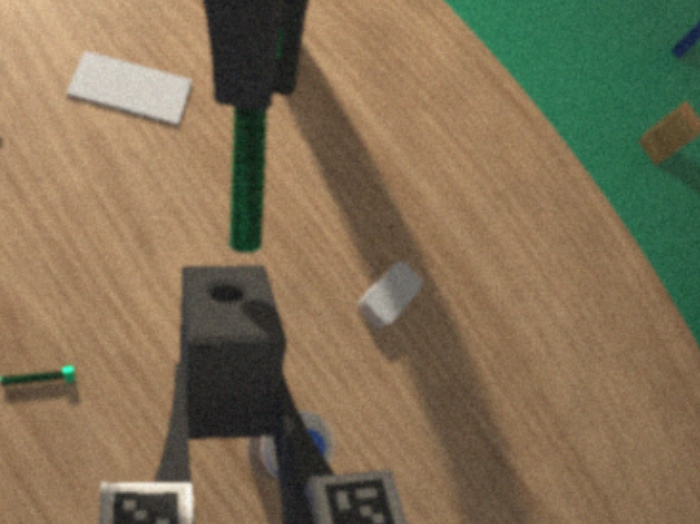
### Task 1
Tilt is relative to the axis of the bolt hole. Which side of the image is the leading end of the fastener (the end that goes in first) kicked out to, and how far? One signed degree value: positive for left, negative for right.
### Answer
-2°
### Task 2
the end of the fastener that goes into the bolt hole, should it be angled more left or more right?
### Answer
left
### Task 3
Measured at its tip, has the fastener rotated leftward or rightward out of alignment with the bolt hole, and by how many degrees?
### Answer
Rightward, 2°
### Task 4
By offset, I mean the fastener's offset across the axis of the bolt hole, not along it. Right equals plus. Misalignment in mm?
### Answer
3 mm
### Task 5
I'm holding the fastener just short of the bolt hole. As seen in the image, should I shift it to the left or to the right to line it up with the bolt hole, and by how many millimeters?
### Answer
To the left, 3 mm
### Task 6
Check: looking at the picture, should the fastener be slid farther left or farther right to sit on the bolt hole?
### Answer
Farther left
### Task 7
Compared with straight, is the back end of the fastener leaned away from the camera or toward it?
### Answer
Away from the camera
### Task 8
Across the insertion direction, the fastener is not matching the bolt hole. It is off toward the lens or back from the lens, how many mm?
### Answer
Toward the lens, 2 mm.
